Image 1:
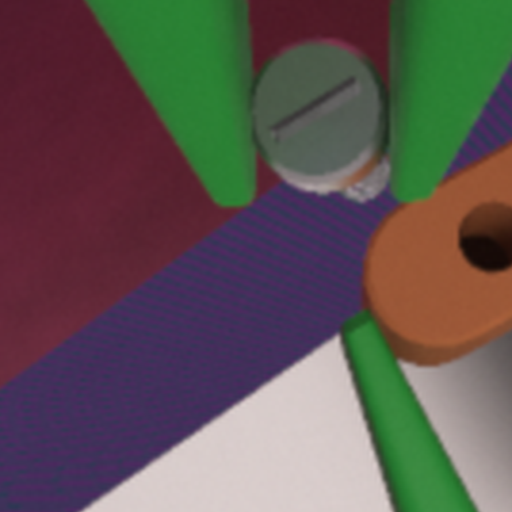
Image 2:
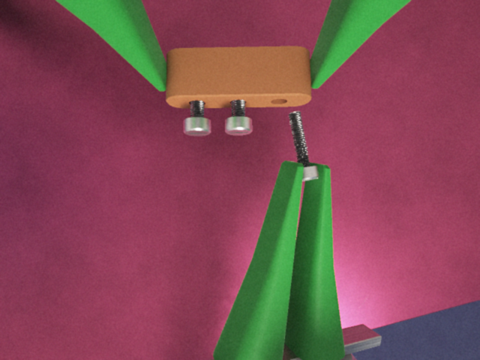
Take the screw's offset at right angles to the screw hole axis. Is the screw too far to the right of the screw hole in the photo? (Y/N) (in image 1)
N

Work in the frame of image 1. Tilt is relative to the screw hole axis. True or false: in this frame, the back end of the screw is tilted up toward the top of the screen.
False

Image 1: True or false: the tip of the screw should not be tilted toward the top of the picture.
True

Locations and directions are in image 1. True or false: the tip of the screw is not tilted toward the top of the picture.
False

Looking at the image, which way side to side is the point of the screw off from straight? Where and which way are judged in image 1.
Right

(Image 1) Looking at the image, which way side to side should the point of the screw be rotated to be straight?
Left

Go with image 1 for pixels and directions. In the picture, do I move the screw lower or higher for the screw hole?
Move it lower in the picture.

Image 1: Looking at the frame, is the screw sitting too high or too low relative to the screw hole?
Too high
